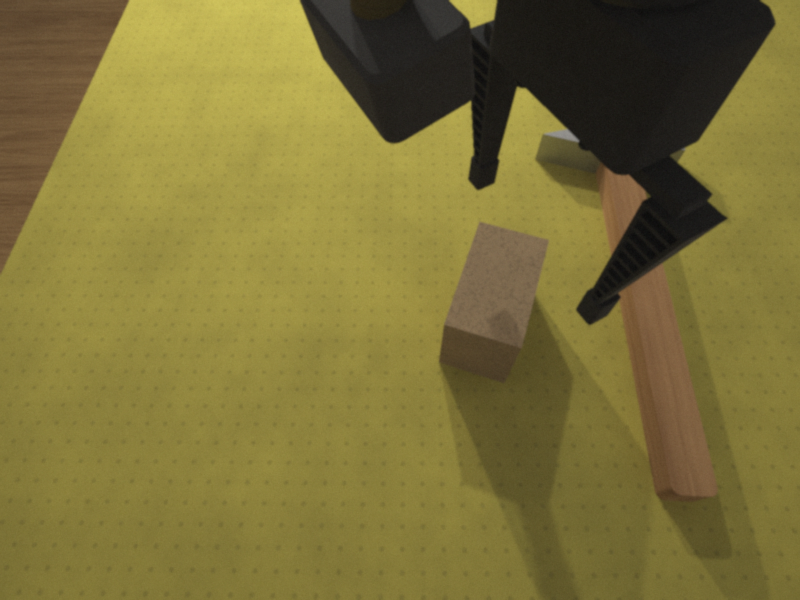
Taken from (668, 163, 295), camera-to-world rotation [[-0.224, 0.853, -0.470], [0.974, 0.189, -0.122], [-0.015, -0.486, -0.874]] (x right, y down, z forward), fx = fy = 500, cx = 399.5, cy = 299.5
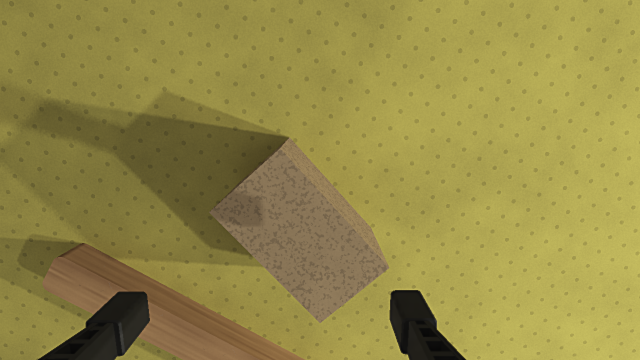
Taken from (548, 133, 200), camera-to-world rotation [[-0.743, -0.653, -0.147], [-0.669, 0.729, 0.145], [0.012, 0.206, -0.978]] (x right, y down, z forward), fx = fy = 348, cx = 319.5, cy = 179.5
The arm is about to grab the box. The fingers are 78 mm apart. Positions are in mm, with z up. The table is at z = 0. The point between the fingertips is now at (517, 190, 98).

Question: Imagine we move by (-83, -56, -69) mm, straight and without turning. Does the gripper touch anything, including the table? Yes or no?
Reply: Yes

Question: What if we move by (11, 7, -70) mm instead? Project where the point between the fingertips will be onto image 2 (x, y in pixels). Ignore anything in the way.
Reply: (261, 226)

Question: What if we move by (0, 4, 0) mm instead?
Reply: (262, 314)

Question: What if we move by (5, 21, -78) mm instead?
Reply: (255, 247)
